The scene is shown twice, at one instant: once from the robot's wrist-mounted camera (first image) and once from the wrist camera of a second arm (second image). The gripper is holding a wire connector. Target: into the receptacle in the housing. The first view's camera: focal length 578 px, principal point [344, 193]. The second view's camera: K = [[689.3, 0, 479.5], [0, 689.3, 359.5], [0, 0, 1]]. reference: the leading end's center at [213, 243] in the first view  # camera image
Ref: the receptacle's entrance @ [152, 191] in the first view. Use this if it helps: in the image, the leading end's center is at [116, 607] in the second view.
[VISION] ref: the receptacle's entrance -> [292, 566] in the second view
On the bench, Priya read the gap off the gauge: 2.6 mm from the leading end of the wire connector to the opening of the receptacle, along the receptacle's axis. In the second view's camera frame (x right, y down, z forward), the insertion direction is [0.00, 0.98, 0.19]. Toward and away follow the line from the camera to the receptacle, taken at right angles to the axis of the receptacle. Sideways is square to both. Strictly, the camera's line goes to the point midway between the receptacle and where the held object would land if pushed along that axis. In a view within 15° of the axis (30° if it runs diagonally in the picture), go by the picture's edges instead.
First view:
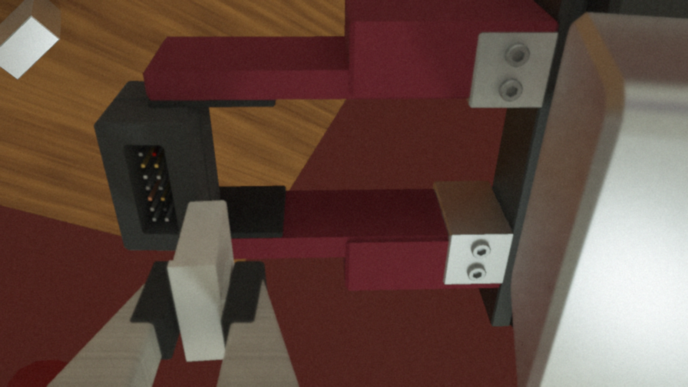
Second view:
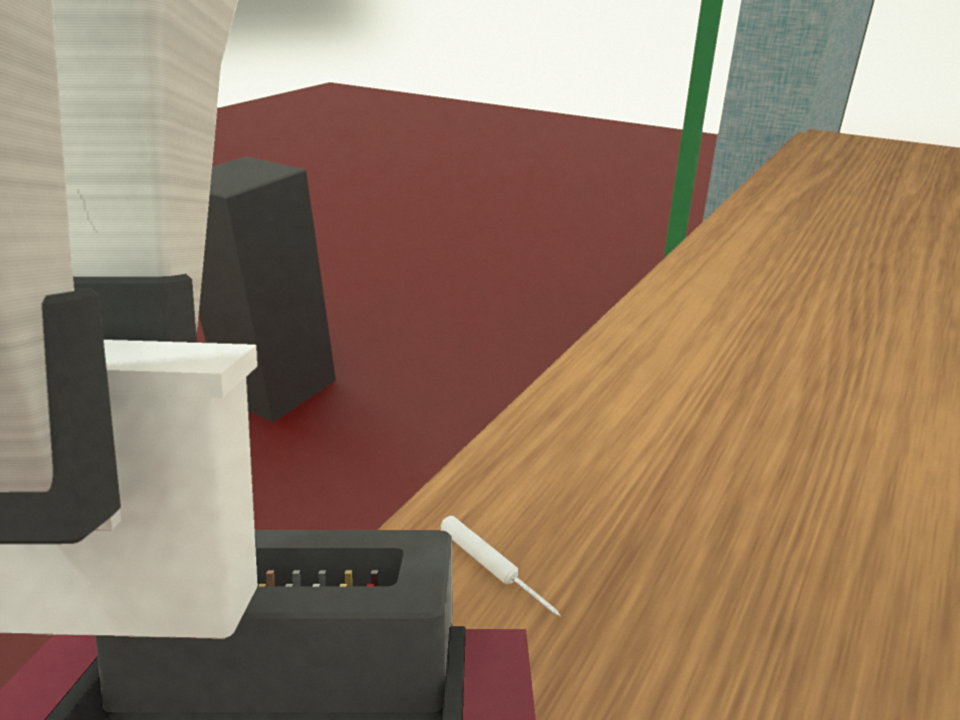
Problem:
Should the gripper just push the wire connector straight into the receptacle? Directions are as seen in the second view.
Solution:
No. Tilt the wire connector's back end 5° to the far side, pivoting on its leading end. Shift the wire connector 16.8 mm right and 7.0 mm to the far side. Then guide it straight in.
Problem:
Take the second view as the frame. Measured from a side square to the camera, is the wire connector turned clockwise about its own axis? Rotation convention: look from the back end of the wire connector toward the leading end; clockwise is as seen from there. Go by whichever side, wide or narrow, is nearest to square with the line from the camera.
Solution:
yes
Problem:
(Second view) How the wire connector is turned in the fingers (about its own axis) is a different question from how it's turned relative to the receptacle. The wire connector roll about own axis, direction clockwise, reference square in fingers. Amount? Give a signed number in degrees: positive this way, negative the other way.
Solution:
0
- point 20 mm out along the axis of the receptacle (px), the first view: [125, 247]
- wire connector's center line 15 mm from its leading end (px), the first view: [205, 284]
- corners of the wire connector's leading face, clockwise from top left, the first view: [188, 201], [226, 199], [236, 281], [201, 283]
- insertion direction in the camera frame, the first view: [0.00, -0.56, 0.83]
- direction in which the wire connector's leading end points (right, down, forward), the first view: [-0.08, -0.52, 0.85]
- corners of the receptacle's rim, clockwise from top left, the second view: [199, 548], [405, 548], [396, 586], [165, 586]
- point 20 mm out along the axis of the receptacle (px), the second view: [282, 393]
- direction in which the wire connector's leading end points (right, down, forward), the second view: [-0.04, 0.96, 0.27]
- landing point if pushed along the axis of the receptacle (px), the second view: [119, 632]
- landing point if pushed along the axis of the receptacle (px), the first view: [215, 236]
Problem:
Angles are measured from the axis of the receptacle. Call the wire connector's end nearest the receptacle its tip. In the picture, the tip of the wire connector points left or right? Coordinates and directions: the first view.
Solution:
left
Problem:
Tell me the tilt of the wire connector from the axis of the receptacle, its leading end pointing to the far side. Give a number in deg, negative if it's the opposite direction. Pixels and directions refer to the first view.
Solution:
+4
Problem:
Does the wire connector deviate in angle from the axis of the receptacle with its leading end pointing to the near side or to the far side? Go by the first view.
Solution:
far side
